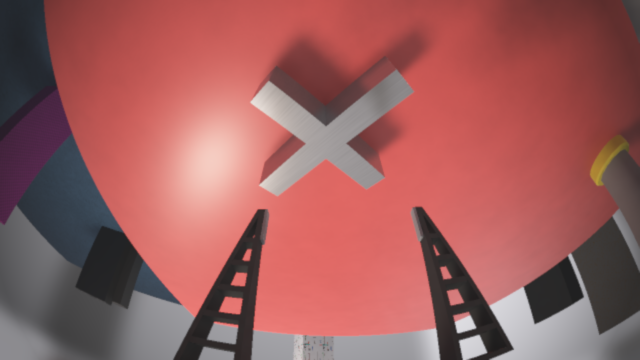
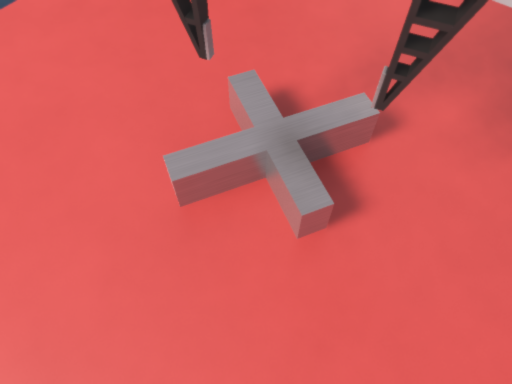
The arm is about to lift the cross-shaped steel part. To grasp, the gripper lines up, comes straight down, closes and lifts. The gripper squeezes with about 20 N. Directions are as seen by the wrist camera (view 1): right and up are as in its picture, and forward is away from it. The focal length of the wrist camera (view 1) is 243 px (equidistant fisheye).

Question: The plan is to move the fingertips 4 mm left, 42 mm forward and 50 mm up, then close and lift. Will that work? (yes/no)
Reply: yes

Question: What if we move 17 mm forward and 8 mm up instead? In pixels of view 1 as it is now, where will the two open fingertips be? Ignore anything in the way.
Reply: (274, 194) and (401, 192)

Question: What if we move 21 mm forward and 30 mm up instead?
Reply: (276, 157) and (399, 156)
